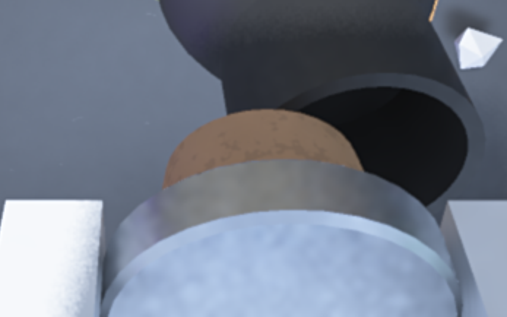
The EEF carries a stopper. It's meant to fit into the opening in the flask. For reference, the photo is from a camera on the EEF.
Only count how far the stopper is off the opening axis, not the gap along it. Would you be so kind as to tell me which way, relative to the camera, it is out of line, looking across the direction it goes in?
Toward the camera
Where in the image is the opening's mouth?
x=361, y=164
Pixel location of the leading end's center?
x=261, y=177
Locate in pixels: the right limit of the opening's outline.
x=468, y=139
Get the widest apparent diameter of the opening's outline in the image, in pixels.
217
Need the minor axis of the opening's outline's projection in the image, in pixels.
140
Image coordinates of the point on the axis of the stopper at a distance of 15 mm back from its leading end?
x=272, y=272
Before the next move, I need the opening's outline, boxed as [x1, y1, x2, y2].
[254, 86, 468, 232]
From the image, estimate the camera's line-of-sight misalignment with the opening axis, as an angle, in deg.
53
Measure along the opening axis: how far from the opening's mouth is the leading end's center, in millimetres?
3 mm
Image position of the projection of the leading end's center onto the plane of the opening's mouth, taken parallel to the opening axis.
x=258, y=162
